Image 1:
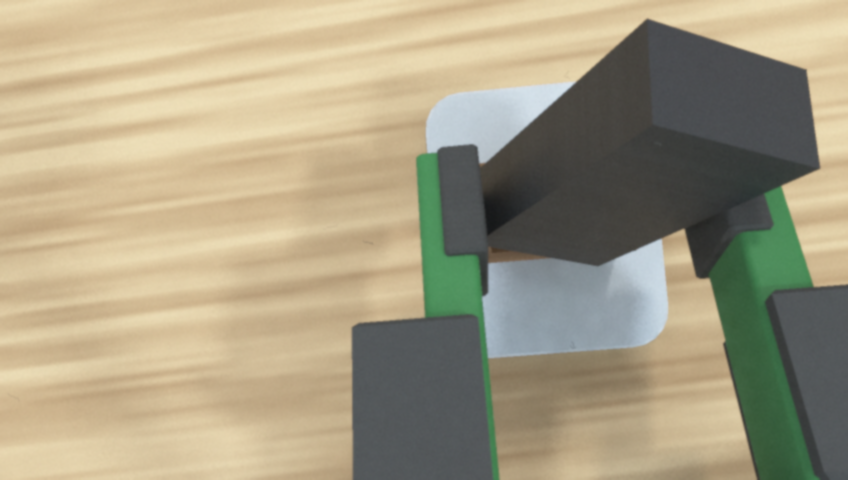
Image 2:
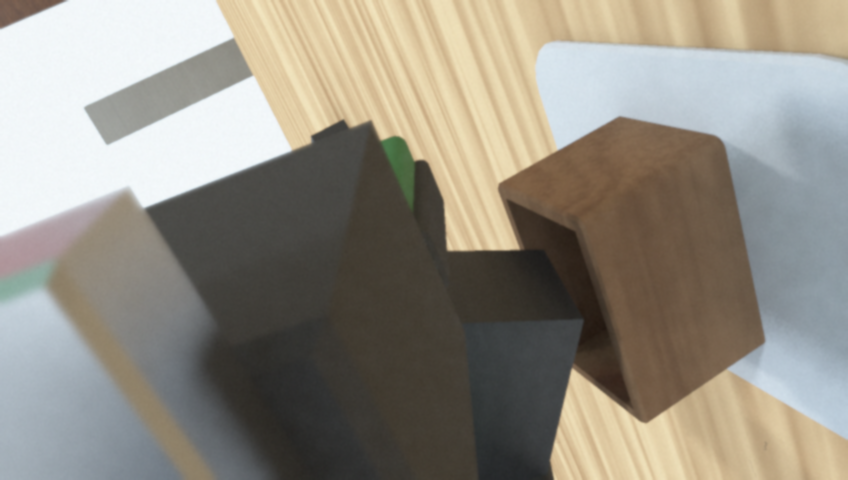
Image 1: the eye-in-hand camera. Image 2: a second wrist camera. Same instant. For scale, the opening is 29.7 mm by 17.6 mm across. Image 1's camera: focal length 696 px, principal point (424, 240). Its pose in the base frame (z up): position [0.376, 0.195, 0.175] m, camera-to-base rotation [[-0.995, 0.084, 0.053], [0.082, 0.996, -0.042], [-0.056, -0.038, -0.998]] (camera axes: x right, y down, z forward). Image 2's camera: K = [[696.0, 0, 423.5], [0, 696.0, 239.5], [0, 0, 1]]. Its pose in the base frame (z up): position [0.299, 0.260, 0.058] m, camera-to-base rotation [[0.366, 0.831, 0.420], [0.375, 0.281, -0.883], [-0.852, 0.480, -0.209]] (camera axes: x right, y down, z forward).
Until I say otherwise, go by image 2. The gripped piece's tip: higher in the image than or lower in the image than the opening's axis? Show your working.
Tip at (544, 365), opening at (568, 302)
Gap along the axis ≈ 7.7 mm
Pushed straight in, it lands at (589, 337)
Its miss has a component of 40.7 px down in the image
Scale that way ≈ 7.29 px/mm
Offset = 40.7 / 7.29 = 5.6 mm
So: Lower

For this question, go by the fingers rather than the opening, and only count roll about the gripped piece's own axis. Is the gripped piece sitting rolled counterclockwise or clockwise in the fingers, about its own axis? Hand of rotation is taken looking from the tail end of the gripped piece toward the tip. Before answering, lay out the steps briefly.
Across its tip, its midline runs from (529, 438) to (562, 281)
Square in the fingers, that would run from (532, 447) to (557, 274)
So it's rolled about 8° clockwise
So: Clockwise

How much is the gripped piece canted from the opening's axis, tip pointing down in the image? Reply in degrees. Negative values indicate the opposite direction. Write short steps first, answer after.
Tip at (544, 365)
10 mm back along its center line: (473, 369)
If it were straight, that would be at (484, 404)
The difference has a component of 35.3 px up in the image
At about 7.57 px/mm, that's 35.3 / 7.57 = 4.7 mm
Its tail end leans asin(4.7 / 10) = 28° that way, so its tip points down in the image
So: 28

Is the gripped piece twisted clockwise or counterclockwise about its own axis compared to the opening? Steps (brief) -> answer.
Across its tip, its midline runs from (529, 438) to (562, 281)
Matched to the opening, that would run from (534, 451) to (555, 272)
So it's rolled about 11° clockwise
So: Clockwise
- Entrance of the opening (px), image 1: (556, 206)
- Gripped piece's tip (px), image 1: (538, 218)
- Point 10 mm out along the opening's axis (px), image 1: (563, 202)
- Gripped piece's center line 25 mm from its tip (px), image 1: (611, 173)
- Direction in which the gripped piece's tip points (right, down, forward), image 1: [-0.35, 0.29, 0.89]
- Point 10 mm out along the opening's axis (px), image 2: (509, 338)
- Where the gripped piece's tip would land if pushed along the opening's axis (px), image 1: (534, 221)

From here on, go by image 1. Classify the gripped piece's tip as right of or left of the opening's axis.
Left
